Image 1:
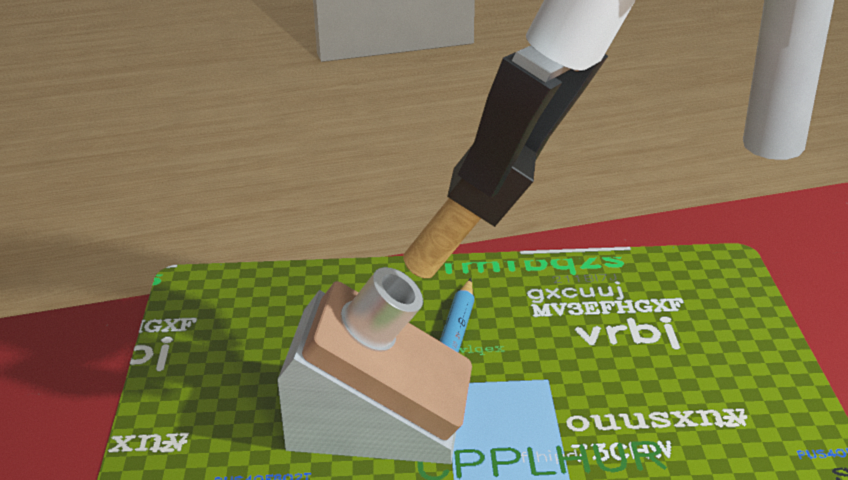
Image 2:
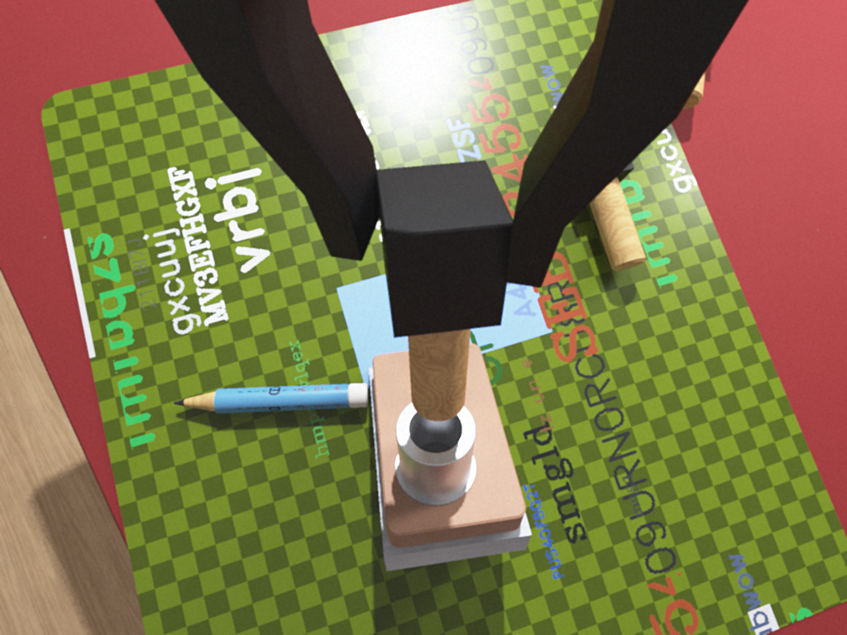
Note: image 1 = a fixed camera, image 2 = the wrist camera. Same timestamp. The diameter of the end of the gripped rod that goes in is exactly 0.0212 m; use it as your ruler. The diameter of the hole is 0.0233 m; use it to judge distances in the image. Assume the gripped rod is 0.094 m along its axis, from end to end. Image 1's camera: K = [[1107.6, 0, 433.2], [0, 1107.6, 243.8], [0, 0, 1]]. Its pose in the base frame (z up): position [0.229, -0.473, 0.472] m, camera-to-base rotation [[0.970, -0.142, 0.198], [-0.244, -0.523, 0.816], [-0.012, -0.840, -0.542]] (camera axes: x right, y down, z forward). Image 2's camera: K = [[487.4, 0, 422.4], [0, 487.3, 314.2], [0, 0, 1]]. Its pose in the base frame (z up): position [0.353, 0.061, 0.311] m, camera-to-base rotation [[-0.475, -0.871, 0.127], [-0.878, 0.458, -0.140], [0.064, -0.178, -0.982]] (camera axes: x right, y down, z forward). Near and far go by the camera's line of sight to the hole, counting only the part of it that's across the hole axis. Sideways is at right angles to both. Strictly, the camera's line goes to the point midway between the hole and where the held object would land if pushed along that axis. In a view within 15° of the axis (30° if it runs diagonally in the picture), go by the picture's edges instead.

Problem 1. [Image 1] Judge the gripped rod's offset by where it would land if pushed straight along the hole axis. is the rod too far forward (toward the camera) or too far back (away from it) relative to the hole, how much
too far forward, 1.0 mm
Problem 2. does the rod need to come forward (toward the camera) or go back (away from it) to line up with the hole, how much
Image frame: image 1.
back, 1.0 mm
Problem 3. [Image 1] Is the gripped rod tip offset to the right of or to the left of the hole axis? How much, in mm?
0.1 mm left
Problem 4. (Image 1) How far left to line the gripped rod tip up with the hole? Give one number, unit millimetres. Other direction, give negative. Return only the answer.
-0.1
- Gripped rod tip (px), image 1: [417, 266]
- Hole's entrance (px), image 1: [398, 289]
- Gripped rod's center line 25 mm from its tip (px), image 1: [440, 237]
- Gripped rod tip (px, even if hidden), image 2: [438, 400]
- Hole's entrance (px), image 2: [435, 428]
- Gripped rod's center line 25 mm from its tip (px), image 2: [438, 361]
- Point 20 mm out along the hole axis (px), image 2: [435, 401]
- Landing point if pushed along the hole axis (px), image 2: [437, 428]
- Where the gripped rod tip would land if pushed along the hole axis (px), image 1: [397, 289]
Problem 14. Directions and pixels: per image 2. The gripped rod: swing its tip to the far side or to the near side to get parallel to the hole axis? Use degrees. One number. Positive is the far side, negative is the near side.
0
